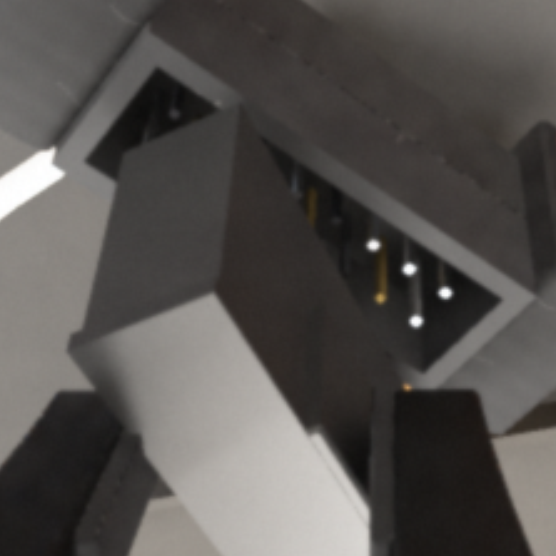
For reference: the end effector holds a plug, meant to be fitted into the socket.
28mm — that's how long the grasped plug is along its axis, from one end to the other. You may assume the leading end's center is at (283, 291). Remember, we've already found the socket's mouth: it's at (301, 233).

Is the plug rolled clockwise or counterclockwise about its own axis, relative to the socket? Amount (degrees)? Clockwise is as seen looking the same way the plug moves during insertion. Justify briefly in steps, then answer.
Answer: Across its leading end, its midline runs from (229, 312) to (338, 269)
Matched to the socket, that would run from (248, 329) to (320, 251)
So it's rolled about 27° clockwise
Final answer: clockwise, 27 degrees
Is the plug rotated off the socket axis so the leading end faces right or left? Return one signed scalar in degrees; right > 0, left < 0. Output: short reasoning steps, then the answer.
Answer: Leading end at (283, 291)
20 mm back along its center line: (274, 439)
If it were straight, that would be at (270, 443)
The difference has a component of 4.2 px right
At about 12.71 px/mm, that's 4.2 / 12.71 = 0.3 mm
Its tail end leans asin(0.3 / 20) = 1° that way, so its leading end points left
Final answer: -1
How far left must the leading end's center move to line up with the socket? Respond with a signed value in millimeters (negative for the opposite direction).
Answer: -1.1
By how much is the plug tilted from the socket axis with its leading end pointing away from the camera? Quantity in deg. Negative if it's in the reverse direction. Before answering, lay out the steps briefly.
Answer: Leading end at (283, 291)
20 mm back along its center line: (274, 439)
If it were straight, that would be at (270, 443)
The difference has a component of 4.5 px toward the camera
At about 9.28 px/mm, that's 4.5 / 9.28 = 0.5 mm
Its tail end leans asin(0.5 / 20) = 1° that way, so its leading end points away from the camera
Final answer: 1
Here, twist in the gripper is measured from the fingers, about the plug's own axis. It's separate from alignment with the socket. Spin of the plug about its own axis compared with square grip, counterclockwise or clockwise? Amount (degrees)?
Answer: counterclockwise, 24 degrees
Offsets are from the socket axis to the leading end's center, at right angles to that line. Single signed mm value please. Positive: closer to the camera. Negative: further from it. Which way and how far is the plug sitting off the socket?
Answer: -6.0
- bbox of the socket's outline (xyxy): [82, 65, 504, 374]
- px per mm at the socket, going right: 11.5
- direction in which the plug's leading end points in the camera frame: [-0.02, -0.65, 0.76]
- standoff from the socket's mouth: 0.5 mm
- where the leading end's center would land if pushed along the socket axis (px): (284, 287)
